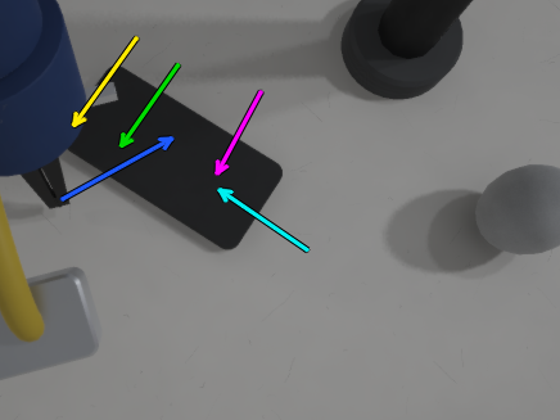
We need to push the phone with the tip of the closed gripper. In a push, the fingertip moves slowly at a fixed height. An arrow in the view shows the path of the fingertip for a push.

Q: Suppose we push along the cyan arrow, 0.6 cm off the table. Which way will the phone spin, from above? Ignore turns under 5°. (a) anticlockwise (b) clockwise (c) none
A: c
